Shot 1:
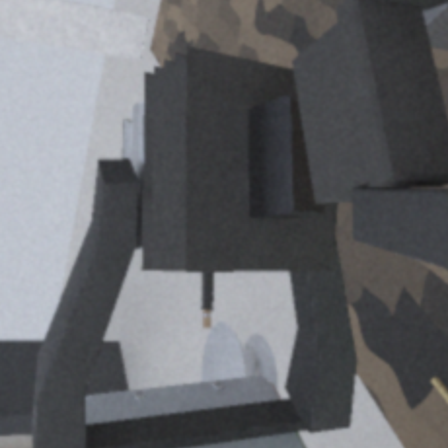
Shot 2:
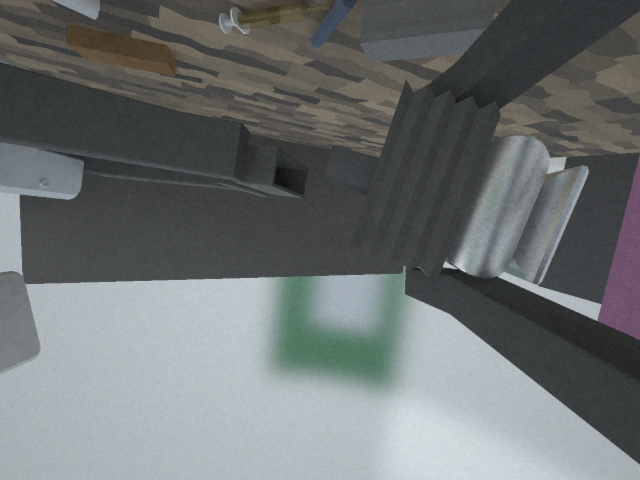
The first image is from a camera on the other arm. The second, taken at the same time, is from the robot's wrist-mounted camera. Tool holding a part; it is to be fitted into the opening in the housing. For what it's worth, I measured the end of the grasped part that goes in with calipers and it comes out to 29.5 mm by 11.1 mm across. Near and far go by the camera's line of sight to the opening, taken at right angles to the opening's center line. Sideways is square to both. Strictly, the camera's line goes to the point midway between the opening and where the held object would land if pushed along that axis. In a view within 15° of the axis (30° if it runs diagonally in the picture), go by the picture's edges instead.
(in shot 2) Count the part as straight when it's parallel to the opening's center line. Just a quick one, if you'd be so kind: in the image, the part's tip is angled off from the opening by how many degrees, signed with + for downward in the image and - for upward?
-11°
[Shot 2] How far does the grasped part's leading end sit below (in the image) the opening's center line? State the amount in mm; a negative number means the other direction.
-5.0
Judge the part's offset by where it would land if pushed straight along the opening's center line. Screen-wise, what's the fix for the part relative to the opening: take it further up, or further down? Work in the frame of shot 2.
Take it further down on the screen.
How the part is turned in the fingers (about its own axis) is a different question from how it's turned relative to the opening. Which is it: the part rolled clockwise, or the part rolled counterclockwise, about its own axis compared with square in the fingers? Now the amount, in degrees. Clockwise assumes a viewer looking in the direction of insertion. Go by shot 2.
4 deg counterclockwise
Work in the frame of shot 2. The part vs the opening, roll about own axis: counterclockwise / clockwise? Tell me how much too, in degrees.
2 deg counterclockwise
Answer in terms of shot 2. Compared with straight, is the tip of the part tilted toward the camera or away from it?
The tip is tilted 7° toward the camera.
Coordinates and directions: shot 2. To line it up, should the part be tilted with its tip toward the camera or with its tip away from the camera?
Tilt it 7° with its tip away from the camera.
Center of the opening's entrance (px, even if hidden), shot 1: (330,130)
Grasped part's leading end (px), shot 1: (307,155)
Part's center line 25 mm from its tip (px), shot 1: (246,168)
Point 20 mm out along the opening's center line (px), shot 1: (283,158)
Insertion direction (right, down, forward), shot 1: [0.35, -0.28, -0.90]
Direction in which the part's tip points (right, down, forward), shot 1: [0.50, -0.12, -0.86]
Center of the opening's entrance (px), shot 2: (292,176)
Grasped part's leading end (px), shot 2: (333,167)
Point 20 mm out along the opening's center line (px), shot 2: (339,181)
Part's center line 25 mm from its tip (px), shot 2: (395,186)
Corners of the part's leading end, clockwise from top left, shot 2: (332,145), (341,161), (333,184), (323,175)
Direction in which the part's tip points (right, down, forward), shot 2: [-0.94, -0.32, 0.14]
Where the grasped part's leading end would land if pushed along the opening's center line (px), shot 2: (294,163)
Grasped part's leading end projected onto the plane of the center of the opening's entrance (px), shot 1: (349,131)
